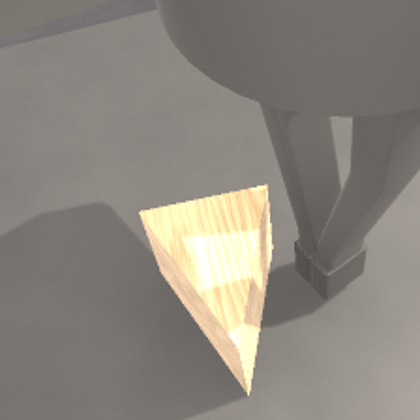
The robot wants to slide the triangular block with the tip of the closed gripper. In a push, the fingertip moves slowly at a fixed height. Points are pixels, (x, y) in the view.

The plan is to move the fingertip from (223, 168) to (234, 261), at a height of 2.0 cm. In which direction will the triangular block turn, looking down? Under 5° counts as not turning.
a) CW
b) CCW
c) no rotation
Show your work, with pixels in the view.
In the view, it goes mostly down.
The center of mass is at (221, 275).
The push's line passes right of the center of mass.
Pushing down, right of the center of mass, turns it clockwise.
Answer: a
